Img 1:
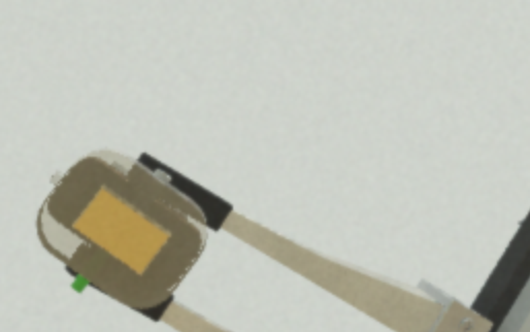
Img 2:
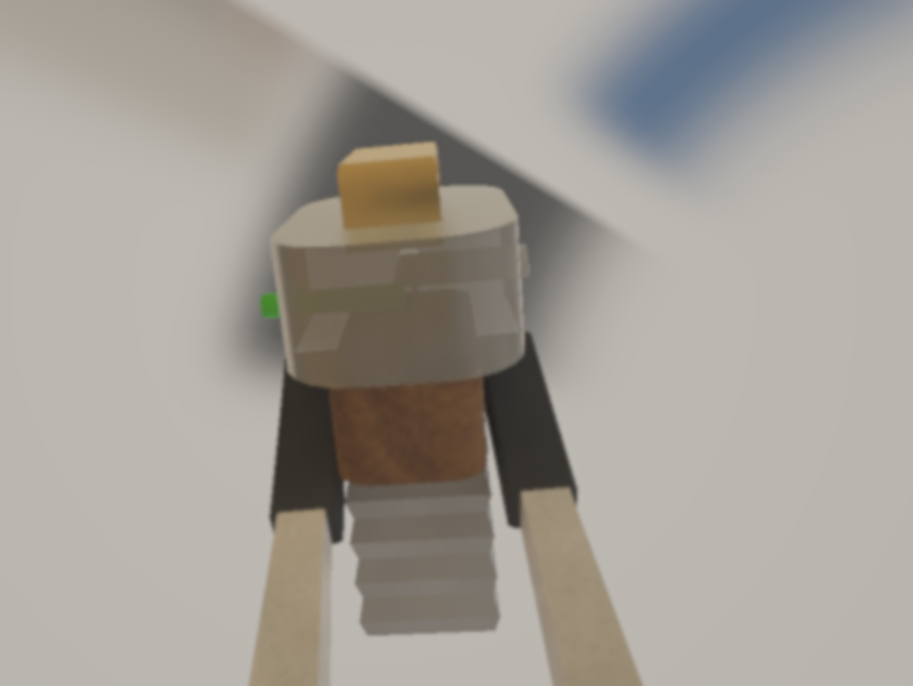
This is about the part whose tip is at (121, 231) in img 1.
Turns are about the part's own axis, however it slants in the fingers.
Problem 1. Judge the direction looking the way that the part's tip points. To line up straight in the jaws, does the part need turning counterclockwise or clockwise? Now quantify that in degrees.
Clockwise, 4 deg
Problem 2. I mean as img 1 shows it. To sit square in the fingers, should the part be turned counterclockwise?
Yes
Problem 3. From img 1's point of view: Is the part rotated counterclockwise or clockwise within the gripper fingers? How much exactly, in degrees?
Clockwise, 4 deg
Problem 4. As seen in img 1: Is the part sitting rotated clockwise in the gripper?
Yes
